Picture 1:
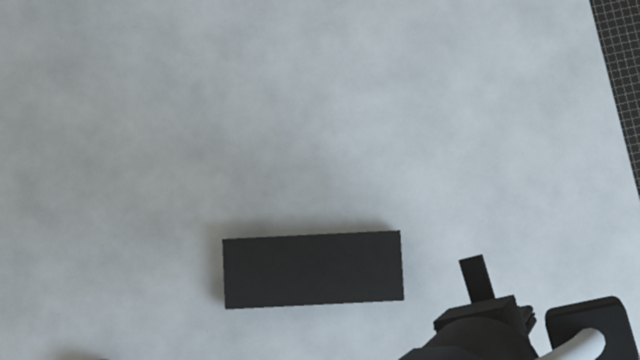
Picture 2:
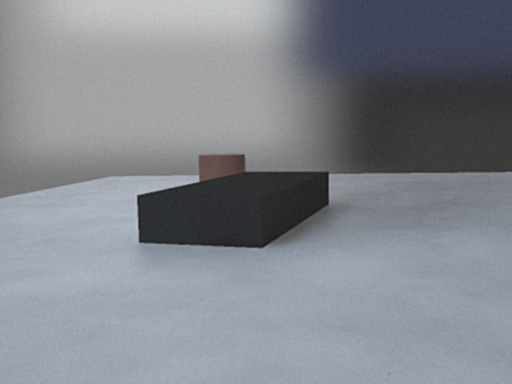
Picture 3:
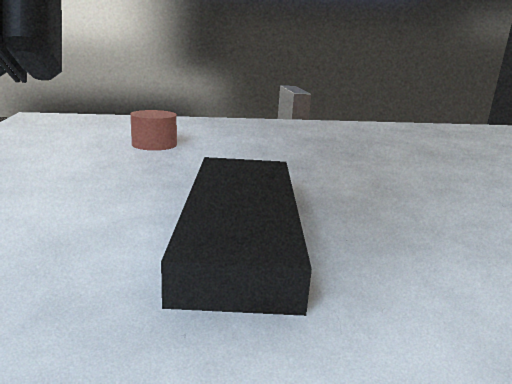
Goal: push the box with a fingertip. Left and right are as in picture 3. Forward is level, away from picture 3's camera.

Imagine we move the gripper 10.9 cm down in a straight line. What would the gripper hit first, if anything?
The table
